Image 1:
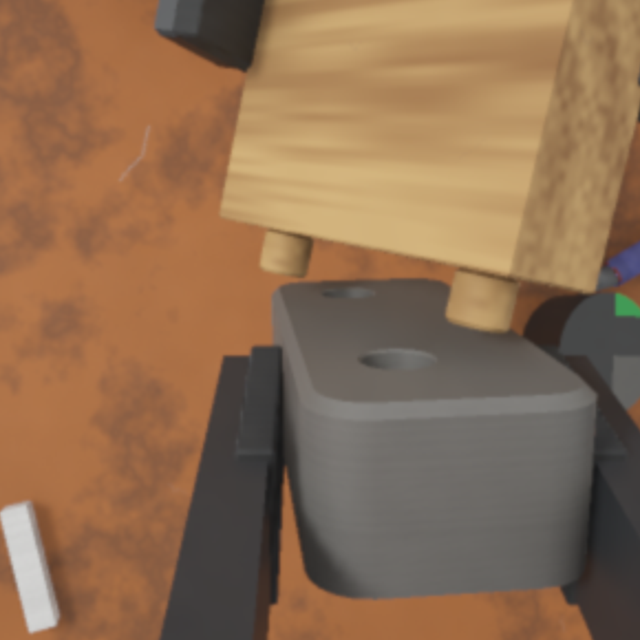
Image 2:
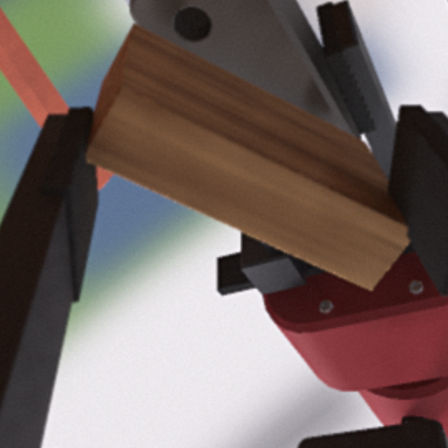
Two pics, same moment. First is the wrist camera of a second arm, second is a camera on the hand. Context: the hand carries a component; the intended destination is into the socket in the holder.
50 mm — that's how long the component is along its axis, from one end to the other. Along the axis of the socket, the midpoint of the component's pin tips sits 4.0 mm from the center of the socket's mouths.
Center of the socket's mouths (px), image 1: [368, 320]
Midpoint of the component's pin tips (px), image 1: [366, 296]
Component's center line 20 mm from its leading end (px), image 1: [392, 173]
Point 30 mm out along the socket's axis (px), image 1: [368, 130]
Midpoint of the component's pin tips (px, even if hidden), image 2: [234, 100]
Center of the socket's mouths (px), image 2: [236, 91]
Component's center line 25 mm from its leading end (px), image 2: [243, 141]
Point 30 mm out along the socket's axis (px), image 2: [229, 161]
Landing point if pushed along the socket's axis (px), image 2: [235, 92]
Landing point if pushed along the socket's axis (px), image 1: [366, 320]

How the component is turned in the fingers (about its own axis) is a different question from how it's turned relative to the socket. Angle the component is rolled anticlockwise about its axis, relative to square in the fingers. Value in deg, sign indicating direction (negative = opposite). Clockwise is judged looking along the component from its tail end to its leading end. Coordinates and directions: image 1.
-29

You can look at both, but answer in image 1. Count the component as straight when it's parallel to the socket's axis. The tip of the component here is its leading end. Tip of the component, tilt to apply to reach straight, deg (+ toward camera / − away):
-8°

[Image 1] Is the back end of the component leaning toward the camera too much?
No

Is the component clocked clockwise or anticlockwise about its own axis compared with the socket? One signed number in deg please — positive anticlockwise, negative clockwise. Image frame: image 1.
30

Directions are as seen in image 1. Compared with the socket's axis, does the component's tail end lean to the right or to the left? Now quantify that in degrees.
12° right

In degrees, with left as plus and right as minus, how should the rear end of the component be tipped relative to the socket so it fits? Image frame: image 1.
+12°
